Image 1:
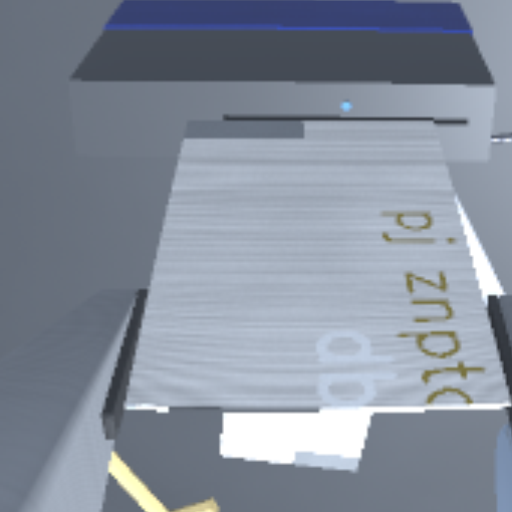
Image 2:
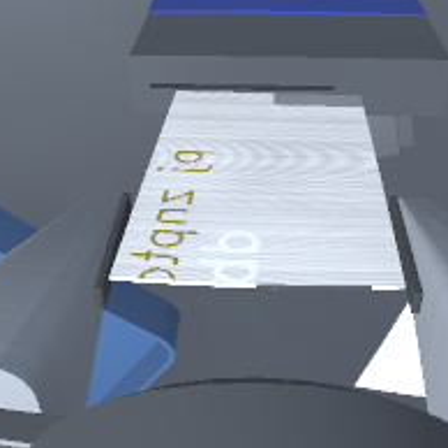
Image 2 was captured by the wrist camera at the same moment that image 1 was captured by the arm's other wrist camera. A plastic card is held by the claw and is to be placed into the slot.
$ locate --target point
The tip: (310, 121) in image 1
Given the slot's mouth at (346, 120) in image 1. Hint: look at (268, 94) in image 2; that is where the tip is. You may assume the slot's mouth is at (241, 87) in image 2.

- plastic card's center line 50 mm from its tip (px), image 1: (314, 257)
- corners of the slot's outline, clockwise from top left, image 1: (226, 115), (465, 118), (464, 125), (226, 121)
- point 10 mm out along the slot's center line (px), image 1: (347, 139)
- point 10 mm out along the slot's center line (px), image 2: (240, 103)
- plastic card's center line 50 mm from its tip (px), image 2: (262, 183)
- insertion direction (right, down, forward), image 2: [0.00, -0.44, 0.90]
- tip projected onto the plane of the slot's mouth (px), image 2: (268, 90)
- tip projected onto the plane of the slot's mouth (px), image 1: (311, 116)
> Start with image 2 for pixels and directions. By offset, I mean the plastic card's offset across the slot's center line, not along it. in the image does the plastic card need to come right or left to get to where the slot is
left
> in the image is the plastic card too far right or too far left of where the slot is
too far right
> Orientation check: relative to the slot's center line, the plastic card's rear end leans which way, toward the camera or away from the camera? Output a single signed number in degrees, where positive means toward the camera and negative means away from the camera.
3
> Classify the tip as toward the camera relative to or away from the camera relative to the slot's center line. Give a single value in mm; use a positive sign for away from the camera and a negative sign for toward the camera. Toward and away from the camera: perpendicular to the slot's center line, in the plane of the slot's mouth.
1
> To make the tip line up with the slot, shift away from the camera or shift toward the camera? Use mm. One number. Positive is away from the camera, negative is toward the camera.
-1
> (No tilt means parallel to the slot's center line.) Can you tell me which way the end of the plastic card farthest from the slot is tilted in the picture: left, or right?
Left
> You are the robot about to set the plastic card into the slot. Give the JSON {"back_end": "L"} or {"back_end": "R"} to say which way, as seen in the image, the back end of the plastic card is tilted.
{"back_end": "L"}
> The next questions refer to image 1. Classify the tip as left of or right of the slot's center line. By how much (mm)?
left, 8 mm
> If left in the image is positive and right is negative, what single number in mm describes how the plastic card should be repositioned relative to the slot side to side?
-8 mm
